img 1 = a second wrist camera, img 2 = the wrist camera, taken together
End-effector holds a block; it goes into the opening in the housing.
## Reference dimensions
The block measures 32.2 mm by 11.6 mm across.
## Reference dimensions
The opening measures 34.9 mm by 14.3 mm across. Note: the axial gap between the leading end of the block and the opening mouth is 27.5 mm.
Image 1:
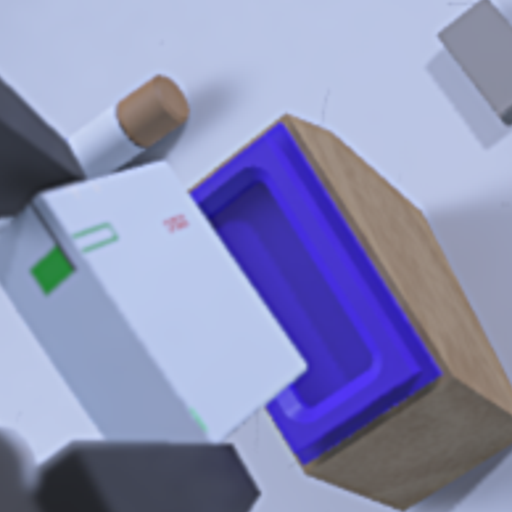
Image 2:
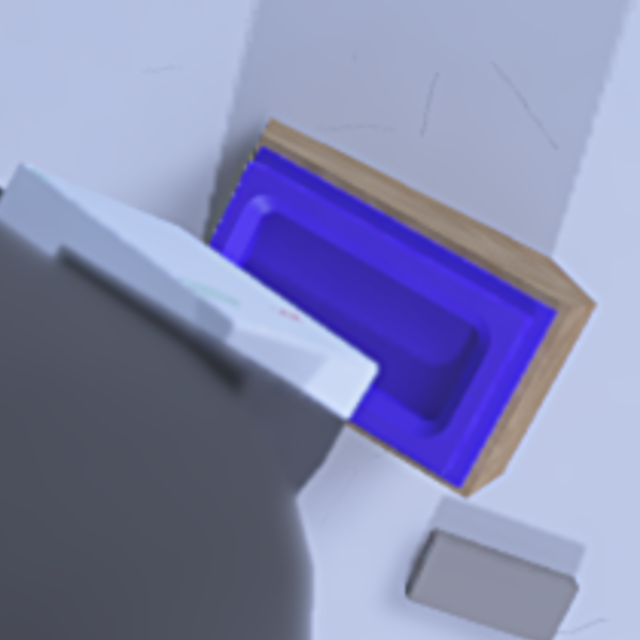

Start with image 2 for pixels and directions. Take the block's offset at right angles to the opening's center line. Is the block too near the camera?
No
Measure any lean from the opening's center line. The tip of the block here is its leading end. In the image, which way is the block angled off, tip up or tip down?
Tip down
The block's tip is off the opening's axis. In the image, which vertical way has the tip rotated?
Down
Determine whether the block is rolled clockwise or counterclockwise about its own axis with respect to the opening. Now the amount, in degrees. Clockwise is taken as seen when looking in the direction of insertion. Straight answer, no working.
Clockwise, 1 degree
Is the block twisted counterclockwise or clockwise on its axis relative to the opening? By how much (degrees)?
Clockwise, 1 degree
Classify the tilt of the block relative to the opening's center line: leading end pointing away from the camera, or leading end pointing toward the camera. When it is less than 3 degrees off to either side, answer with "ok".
Toward
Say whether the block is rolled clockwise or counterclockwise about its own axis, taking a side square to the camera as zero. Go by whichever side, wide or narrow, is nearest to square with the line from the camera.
Clockwise
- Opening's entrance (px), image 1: (276, 293)
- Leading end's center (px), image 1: (204, 286)
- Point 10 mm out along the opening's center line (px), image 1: (249, 293)
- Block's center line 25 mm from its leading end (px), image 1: (103, 341)
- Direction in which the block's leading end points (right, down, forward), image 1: [0.25, -0.29, 0.92]
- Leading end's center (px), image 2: (244, 336)
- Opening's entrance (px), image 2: (342, 314)
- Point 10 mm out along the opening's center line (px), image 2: (313, 316)
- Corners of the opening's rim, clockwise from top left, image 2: (260, 204), (481, 332), (429, 428), (215, 297)
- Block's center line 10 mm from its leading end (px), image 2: (194, 321)
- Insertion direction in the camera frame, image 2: [0.26, -0.06, 0.96]
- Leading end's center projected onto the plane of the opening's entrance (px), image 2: (335, 326)
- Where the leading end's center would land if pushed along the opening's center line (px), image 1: (286, 287)
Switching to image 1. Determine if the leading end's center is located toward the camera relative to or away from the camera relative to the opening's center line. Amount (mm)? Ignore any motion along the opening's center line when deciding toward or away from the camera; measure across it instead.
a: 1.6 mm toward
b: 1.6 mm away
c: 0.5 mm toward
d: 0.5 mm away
a
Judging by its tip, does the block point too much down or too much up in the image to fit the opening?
up
